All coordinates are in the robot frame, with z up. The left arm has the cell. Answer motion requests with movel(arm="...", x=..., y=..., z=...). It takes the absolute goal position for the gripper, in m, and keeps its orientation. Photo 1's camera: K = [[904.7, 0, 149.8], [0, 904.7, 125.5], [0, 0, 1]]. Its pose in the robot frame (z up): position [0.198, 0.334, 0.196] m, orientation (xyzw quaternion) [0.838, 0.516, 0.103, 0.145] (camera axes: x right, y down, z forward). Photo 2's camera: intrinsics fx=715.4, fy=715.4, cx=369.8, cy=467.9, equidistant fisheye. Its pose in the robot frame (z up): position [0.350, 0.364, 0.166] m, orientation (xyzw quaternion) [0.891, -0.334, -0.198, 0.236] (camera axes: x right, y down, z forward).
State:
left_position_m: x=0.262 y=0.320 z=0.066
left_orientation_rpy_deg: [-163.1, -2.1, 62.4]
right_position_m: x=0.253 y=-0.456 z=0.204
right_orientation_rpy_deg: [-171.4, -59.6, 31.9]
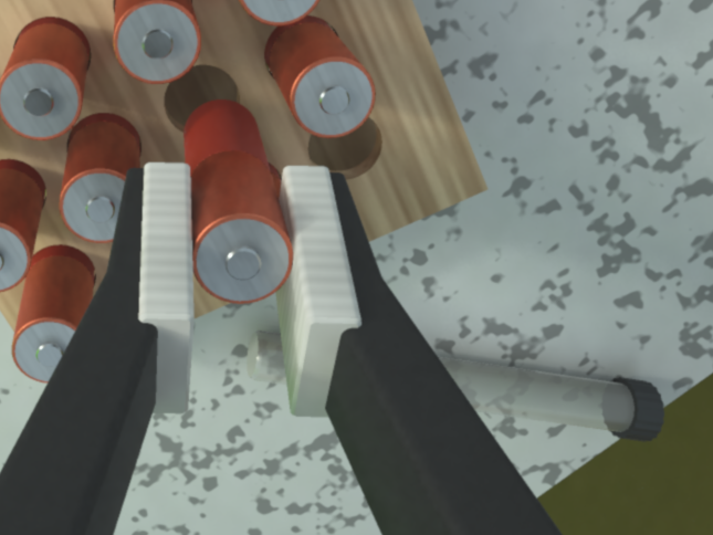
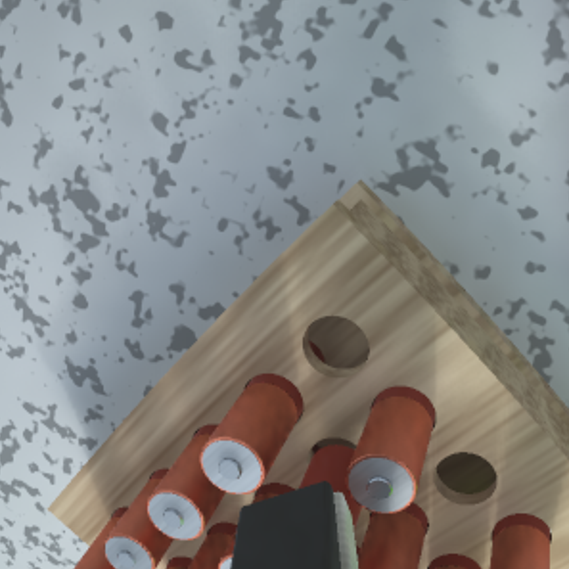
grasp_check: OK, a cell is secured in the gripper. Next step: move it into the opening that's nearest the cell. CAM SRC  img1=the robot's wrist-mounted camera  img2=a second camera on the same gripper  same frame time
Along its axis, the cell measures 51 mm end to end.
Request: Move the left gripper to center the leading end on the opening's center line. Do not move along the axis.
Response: movel(arm="left", x=0.257, y=0.319, z=0.066)
